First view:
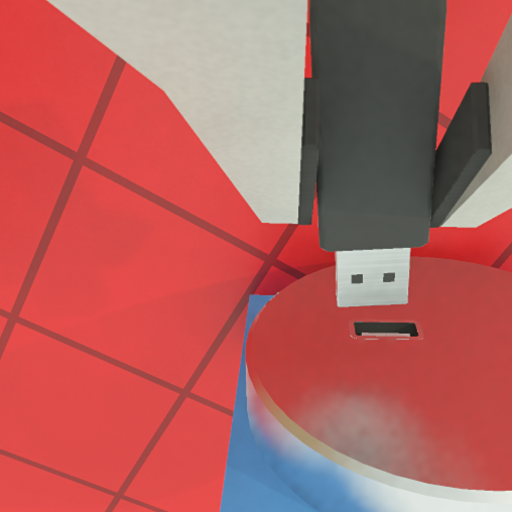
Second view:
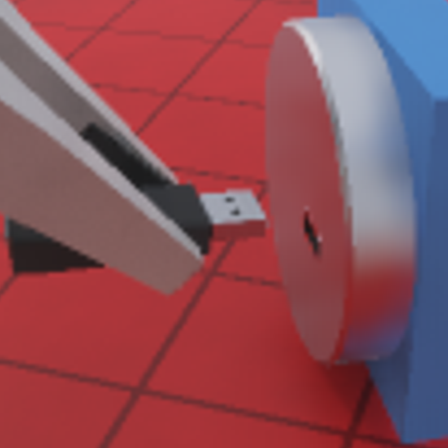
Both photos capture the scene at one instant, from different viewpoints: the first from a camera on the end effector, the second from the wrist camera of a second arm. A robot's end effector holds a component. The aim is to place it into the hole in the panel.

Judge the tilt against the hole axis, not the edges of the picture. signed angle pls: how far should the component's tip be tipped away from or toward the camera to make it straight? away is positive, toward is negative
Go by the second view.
-6°
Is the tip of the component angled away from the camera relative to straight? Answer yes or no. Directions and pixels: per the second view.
yes
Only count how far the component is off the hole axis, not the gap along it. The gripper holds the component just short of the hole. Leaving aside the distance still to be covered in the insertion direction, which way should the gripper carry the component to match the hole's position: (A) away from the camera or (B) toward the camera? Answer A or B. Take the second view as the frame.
A
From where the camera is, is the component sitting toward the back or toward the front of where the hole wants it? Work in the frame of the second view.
front
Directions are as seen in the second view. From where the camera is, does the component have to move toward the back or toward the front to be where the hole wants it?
back
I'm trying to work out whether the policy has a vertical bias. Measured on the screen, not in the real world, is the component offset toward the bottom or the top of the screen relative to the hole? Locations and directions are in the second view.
Top
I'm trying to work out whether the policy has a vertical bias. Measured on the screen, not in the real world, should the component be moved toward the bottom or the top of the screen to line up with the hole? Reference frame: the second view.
Bottom
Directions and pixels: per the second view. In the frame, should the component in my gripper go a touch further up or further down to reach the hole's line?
down
